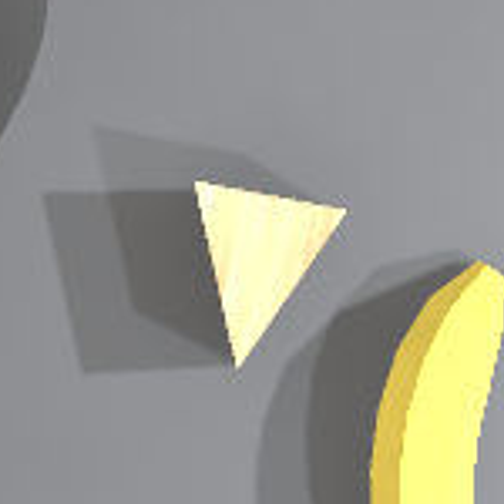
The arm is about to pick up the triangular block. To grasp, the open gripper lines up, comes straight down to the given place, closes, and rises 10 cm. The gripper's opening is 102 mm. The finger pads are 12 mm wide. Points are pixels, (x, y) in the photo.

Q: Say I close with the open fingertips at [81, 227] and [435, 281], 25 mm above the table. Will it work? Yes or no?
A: Yes
